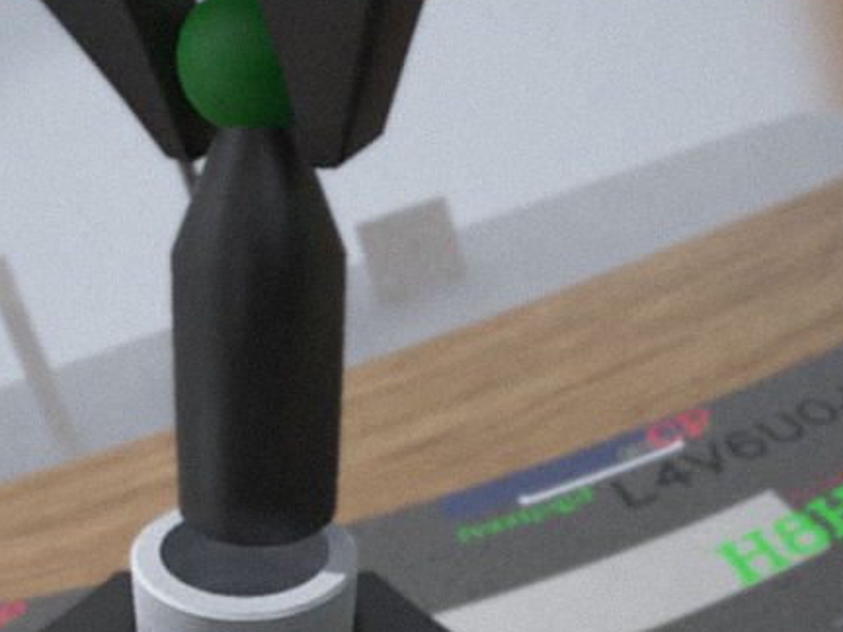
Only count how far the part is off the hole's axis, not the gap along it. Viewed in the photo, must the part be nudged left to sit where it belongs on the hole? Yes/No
Yes

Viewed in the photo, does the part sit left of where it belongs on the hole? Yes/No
No

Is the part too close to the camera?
No.
